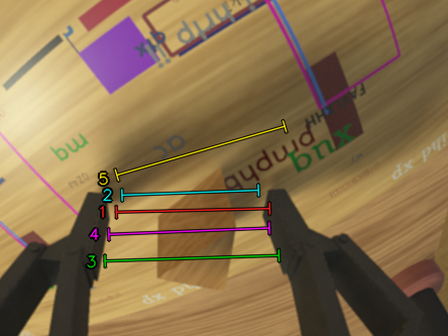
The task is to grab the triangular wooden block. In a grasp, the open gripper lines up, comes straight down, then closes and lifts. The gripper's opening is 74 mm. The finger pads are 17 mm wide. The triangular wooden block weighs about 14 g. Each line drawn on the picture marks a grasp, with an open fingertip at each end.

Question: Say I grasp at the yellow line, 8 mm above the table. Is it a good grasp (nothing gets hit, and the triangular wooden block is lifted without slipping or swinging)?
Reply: No.
